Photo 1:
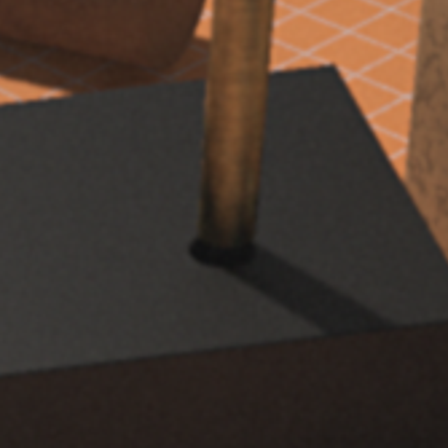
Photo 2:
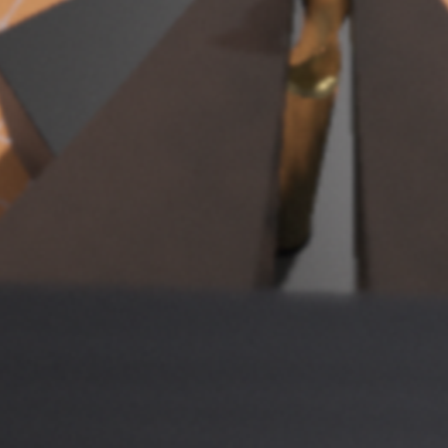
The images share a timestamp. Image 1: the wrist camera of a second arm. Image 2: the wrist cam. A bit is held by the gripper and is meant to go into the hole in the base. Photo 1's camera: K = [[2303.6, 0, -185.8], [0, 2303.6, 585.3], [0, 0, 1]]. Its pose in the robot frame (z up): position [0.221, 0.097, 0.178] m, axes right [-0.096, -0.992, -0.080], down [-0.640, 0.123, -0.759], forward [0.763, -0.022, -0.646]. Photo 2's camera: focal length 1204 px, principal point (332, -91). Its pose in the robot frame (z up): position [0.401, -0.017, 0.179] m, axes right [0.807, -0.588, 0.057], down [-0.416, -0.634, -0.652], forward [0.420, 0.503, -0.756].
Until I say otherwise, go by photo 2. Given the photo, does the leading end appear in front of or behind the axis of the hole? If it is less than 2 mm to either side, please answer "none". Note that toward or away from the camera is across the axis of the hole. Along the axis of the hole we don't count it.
none

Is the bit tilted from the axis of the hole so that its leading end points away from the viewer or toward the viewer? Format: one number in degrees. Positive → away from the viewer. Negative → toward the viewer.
1

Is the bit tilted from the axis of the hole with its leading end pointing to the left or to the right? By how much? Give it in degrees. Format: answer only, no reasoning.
2° left

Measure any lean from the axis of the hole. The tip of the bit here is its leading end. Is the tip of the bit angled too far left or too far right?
Too far left
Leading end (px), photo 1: (226, 237)
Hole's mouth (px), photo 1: (223, 249)
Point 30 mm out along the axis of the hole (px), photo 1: (233, 11)
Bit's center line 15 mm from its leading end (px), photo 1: (234, 120)
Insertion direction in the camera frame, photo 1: [0.08, 0.76, 0.65]
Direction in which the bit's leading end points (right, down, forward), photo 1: [0.05, 0.78, 0.63]
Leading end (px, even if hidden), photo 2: (285, 225)
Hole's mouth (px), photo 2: (282, 229)
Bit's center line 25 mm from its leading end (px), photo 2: (300, 131)
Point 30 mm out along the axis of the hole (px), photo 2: (289, 111)
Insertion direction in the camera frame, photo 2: [-0.06, 0.65, 0.76]
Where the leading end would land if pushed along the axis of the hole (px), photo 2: (284, 230)
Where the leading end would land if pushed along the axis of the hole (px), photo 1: (225, 247)
